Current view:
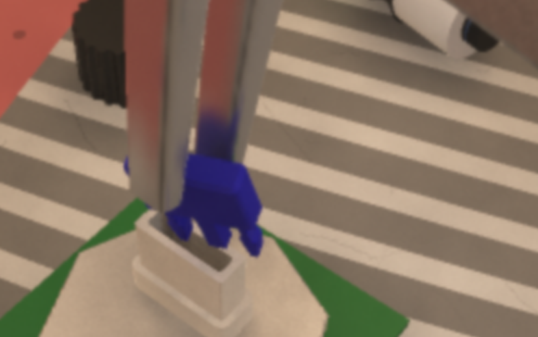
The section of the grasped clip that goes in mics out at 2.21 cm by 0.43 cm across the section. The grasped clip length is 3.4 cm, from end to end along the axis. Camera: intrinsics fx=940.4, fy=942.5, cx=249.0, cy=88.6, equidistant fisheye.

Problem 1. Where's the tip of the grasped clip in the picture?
[221, 240]
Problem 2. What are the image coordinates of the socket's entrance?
[189, 240]
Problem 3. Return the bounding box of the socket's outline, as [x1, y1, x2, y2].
[146, 209, 234, 273]
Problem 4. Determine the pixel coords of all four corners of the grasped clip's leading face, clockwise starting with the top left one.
[185, 223], [264, 241], [258, 257], [179, 239]
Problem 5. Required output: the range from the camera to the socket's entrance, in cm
22.5 cm
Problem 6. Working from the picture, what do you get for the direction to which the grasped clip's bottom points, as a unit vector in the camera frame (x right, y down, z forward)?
[0.21, 0.58, 0.79]
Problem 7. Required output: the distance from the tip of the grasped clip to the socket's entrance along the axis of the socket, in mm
5.9 mm
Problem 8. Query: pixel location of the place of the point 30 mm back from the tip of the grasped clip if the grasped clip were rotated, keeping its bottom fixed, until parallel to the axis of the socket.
[220, 155]
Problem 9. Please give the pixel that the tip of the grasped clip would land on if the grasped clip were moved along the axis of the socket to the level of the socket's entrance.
[221, 255]
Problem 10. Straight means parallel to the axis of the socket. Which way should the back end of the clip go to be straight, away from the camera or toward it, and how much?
Away from the camera, 8 degrees.
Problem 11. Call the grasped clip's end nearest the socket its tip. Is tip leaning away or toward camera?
away
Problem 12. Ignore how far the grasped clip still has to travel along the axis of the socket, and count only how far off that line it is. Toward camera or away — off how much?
4.6 mm toward the camera.
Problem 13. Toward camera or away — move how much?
4.6 mm away from the camera.
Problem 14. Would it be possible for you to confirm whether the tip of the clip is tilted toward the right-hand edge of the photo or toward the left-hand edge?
It is tilted toward the right-hand edge.
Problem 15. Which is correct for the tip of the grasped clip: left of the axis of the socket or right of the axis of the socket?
Right
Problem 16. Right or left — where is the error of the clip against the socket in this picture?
Right
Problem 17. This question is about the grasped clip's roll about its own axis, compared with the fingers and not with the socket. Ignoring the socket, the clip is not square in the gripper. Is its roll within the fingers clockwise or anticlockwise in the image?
Anticlockwise
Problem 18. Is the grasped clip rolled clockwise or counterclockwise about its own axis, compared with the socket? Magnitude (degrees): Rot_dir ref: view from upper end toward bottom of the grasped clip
Counterclockwise, 18°
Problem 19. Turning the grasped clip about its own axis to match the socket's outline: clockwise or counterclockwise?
Clockwise
